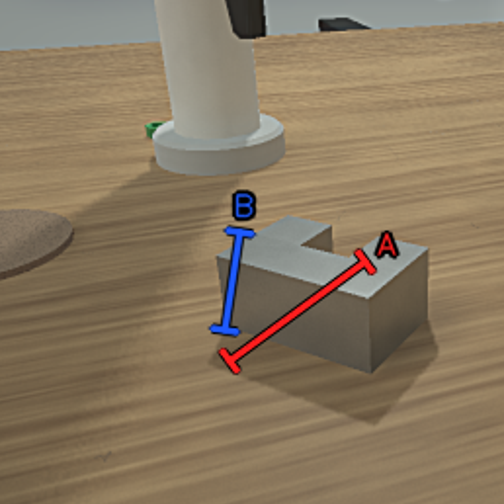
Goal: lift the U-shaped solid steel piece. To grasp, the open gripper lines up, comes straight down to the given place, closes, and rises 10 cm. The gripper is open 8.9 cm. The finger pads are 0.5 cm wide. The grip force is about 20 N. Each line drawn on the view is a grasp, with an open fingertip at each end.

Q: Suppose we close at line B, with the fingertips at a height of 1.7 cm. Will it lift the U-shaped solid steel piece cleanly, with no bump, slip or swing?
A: No
